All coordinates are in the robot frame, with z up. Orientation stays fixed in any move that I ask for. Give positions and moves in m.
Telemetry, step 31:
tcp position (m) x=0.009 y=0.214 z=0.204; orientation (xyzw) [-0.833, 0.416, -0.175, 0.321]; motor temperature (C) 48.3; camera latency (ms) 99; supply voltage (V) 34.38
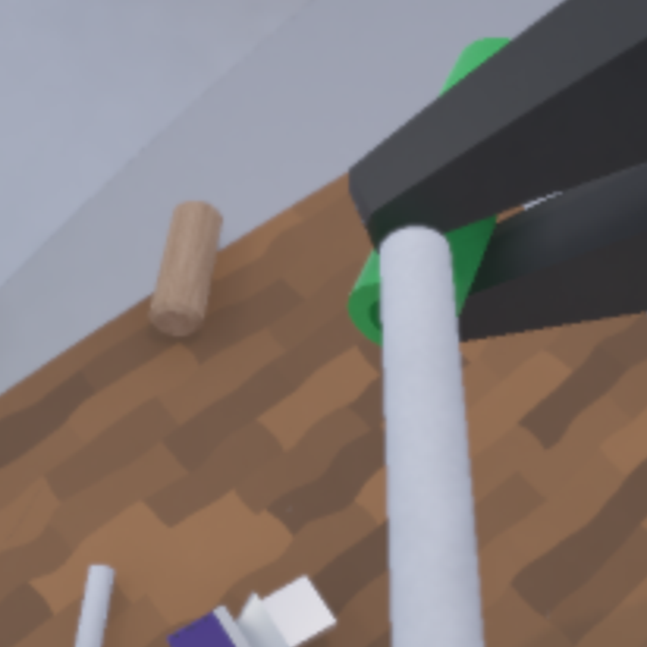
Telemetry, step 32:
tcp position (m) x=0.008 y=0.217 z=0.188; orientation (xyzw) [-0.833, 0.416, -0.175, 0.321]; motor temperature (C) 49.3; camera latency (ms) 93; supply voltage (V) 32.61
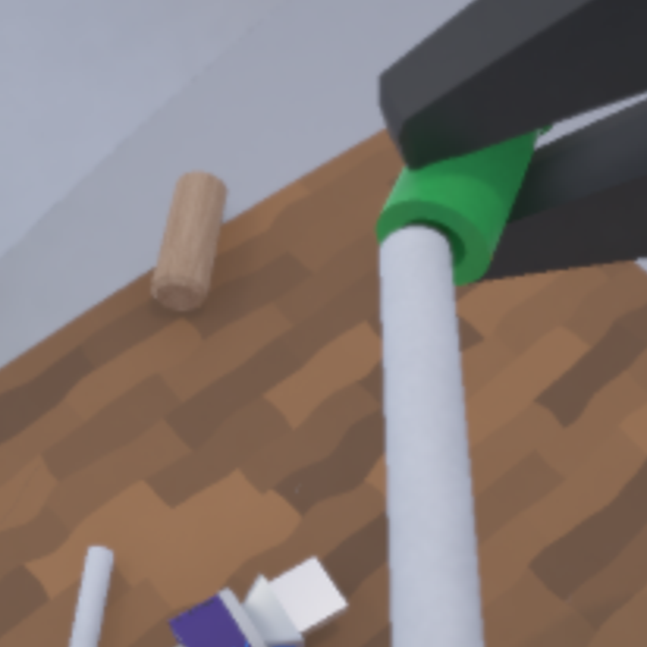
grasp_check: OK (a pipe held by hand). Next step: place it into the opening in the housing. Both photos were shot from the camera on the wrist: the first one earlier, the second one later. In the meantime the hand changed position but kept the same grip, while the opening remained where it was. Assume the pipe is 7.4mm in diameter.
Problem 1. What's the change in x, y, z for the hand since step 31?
x=-0.001 y=0.003 z=-0.016
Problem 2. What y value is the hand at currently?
0.217 m
